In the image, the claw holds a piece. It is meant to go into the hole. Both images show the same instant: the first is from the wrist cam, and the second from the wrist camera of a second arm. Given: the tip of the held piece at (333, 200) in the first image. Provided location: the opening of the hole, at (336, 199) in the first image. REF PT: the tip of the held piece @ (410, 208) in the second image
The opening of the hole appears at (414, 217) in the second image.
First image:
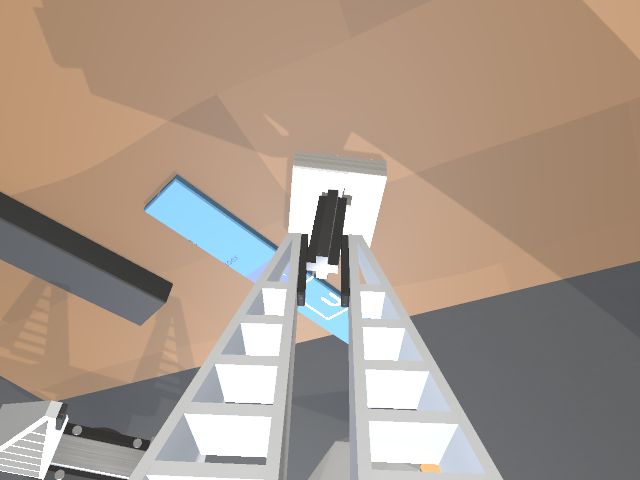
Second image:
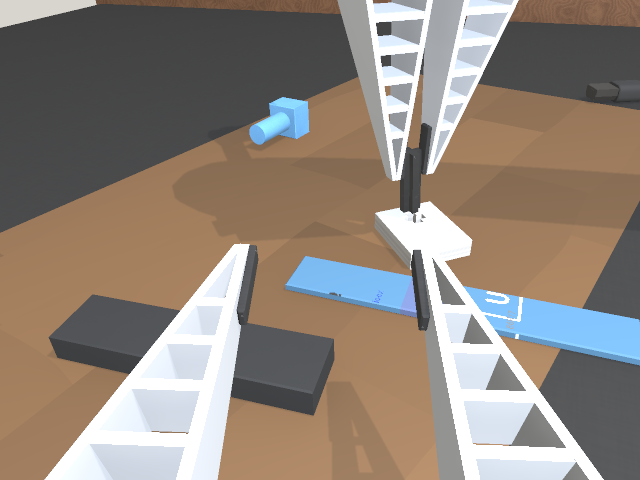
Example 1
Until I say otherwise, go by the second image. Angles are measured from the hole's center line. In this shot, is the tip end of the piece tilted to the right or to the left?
It's tilted to the right.
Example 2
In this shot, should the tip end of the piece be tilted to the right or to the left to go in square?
It should be tilted to the left.
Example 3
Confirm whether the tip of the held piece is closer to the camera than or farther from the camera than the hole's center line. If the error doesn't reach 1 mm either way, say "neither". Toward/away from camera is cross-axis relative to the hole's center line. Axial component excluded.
farther
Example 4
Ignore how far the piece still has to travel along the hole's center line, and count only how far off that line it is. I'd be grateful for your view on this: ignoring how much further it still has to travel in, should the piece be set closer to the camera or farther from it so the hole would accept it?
closer
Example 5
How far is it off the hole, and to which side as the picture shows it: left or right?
2.4 mm to the left
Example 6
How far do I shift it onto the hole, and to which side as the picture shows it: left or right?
2.4 mm to the right
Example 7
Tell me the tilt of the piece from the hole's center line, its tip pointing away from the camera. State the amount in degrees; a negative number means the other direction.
2
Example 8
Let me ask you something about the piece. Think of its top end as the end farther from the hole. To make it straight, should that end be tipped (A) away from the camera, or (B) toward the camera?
A
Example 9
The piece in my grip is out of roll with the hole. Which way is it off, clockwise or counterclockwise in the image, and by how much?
Counterclockwise, by 5°.
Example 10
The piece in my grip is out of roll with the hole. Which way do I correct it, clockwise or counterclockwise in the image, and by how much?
Clockwise, by 5°.
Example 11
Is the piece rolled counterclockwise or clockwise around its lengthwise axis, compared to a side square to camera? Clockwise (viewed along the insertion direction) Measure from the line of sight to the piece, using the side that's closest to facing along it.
counterclockwise
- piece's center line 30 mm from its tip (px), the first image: (322, 265)
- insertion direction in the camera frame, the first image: [0.08, -0.69, 0.72]
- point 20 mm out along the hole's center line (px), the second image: (417, 180)
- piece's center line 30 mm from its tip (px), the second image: (410, 152)
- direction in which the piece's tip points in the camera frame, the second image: [0.09, 0.82, 0.57]
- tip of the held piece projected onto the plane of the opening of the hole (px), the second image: (409, 215)
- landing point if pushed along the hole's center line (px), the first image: (333, 193)
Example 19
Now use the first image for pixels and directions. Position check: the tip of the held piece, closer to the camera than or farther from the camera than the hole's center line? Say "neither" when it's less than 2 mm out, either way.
closer
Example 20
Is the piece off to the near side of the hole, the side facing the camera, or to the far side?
near
